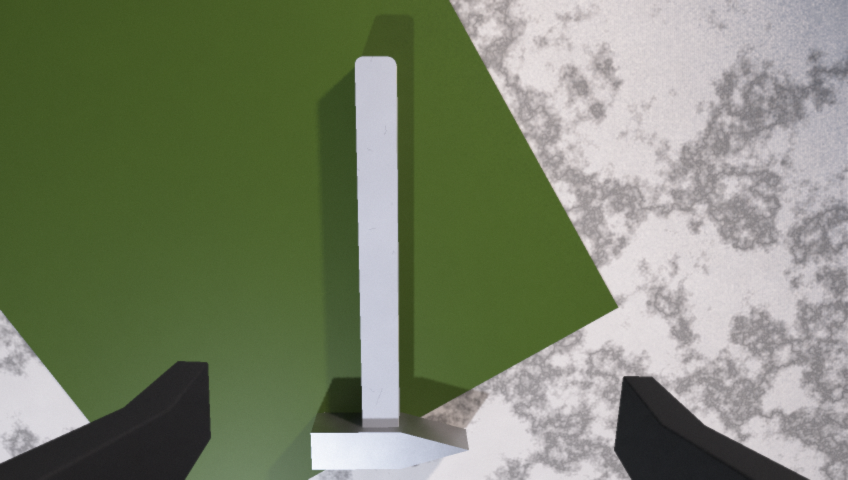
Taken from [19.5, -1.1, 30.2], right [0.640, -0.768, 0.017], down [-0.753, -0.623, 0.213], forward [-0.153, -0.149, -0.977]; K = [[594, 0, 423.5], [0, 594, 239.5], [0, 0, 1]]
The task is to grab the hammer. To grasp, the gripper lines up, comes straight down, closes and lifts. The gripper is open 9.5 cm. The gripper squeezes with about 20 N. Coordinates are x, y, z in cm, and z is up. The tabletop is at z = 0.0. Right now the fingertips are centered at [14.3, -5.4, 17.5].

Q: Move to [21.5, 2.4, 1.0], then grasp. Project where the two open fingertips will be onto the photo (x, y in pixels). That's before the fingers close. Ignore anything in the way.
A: [280, 21] and [484, 31]

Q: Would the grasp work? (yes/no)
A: no

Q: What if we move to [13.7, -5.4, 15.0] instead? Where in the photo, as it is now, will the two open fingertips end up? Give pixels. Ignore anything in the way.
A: [227, 373] and [572, 384]

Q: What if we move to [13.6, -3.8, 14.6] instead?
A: [179, 334] and [522, 345]
